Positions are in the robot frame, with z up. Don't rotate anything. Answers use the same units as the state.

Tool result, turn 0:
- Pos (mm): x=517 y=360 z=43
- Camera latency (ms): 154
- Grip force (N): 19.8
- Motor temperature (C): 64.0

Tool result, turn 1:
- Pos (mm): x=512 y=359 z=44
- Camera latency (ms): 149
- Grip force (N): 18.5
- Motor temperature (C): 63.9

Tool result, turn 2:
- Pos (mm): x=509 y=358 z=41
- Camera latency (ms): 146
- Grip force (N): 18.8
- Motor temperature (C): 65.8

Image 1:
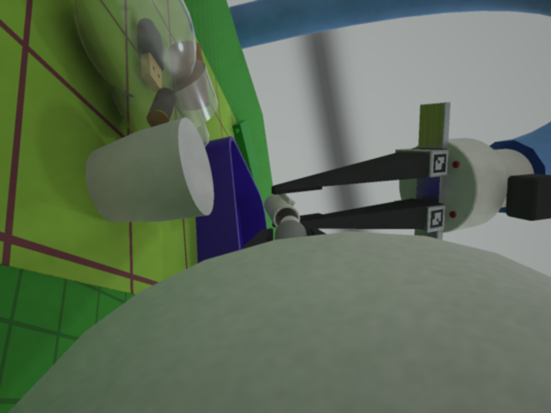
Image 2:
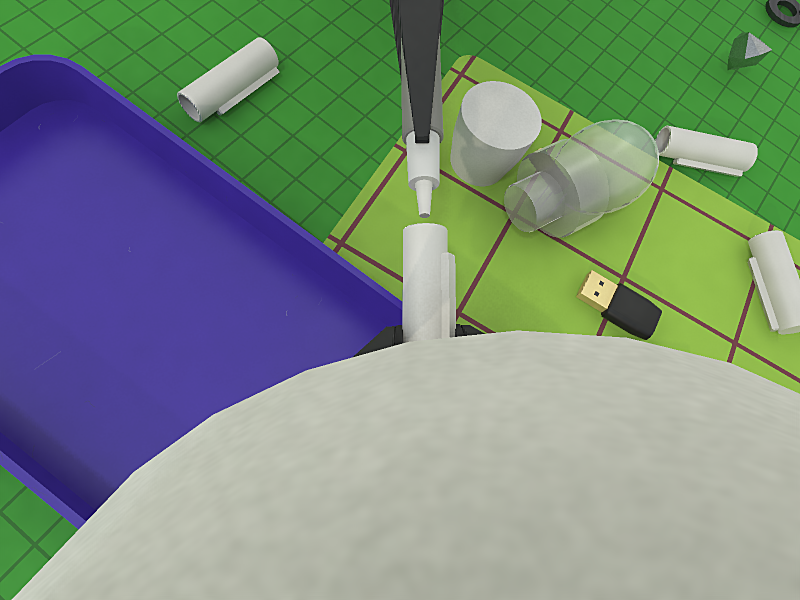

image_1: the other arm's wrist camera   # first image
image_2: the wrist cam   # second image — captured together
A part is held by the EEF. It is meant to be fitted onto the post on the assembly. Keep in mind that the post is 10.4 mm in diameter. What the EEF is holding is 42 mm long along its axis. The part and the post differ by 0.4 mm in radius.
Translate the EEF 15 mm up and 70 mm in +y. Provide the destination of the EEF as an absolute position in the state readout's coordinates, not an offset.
x=509 y=428 z=56
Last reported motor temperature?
65.8 C
